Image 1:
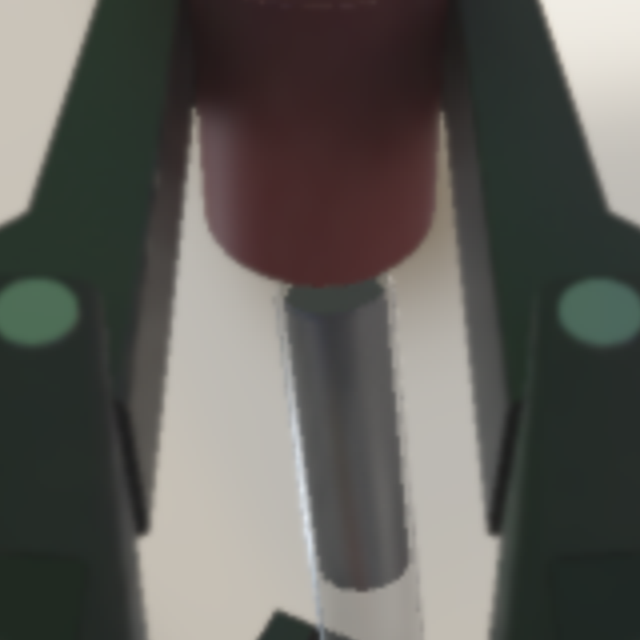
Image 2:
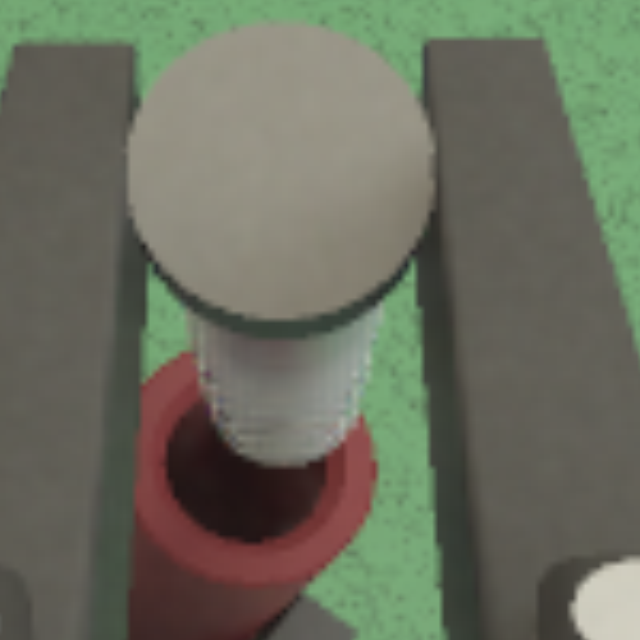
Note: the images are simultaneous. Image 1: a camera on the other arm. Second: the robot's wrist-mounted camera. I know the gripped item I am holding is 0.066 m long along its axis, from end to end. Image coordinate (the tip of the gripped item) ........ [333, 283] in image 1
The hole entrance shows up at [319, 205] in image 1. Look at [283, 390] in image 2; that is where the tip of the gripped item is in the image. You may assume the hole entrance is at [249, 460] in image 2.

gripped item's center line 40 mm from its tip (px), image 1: [366, 583]
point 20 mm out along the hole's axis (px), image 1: [320, 348]
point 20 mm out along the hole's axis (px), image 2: [313, 380]
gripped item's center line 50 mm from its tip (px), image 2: [281, 244]
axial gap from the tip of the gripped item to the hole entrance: 12 mm
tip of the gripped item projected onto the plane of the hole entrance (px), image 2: [247, 437]
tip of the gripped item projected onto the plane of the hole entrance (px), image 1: [333, 194]
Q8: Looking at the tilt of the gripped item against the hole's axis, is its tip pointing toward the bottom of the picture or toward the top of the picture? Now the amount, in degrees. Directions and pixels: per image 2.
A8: up, 10 degrees
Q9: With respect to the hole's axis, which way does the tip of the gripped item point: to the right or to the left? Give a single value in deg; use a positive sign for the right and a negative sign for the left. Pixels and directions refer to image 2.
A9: 13
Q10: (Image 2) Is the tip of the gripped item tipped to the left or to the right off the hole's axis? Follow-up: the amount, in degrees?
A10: right, 13 degrees
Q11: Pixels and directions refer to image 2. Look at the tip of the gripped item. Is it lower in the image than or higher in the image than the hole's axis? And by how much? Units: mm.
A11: higher, 2 mm
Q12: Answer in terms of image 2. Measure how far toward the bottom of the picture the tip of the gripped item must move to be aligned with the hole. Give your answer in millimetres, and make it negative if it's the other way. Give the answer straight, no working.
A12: 2
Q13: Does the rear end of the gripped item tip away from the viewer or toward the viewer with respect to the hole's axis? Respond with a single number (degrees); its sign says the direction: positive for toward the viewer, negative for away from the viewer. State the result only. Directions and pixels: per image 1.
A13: 16
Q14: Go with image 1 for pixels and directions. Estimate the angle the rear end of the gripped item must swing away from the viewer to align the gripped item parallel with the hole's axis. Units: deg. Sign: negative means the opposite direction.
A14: 16
